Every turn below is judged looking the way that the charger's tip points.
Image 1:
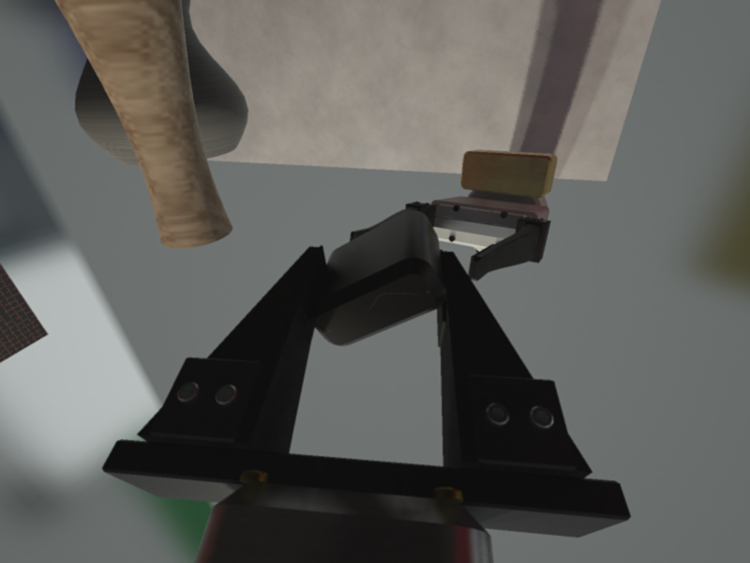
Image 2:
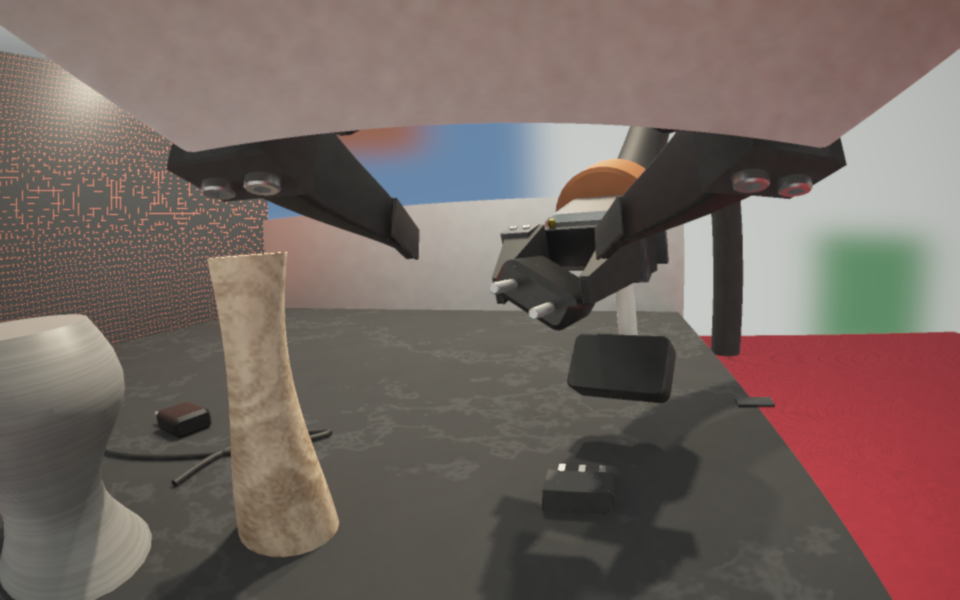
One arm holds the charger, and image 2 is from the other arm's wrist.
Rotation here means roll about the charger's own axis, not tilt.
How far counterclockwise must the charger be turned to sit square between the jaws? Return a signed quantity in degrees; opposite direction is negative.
-31
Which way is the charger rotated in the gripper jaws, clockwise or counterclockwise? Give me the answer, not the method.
Counterclockwise
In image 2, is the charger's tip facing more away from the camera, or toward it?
Toward
